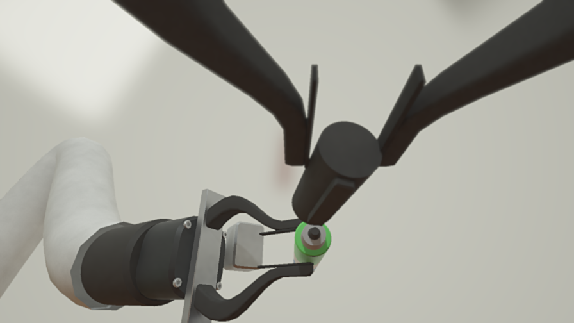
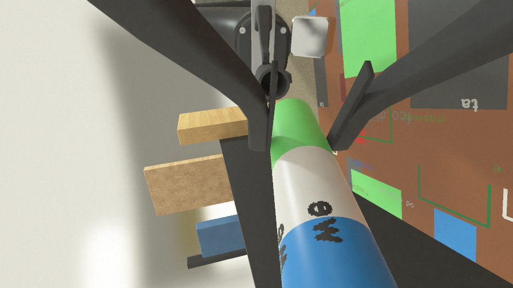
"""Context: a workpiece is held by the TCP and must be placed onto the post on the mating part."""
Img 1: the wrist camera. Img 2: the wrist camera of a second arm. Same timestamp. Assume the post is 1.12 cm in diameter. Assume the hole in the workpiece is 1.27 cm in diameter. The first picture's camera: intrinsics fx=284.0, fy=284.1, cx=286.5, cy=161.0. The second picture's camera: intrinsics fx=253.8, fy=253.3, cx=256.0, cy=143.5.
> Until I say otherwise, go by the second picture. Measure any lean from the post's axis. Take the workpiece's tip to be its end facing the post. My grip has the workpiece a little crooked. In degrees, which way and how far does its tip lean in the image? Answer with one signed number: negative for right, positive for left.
-5°

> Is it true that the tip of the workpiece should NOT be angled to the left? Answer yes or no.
no

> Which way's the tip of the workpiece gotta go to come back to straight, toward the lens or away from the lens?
Away

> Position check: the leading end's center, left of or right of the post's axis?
Left

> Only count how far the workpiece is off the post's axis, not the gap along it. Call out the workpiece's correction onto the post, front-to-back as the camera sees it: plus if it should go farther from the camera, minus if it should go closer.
+3.2 mm

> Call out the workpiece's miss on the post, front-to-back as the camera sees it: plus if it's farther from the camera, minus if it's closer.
-3.2 mm
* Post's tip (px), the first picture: (315, 230)
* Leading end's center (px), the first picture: (313, 204)
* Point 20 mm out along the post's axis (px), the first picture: (319, 217)
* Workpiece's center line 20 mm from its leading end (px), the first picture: (329, 180)
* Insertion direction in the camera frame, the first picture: [0.01, 0.45, 0.89]
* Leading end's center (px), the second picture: (273, 84)
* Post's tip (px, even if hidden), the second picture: (287, 106)
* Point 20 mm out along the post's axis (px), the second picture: (282, 90)
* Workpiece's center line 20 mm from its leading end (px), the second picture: (270, 79)
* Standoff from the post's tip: 22.6 mm
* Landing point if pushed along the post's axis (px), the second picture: (277, 101)
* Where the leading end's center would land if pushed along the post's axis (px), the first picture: (309, 221)
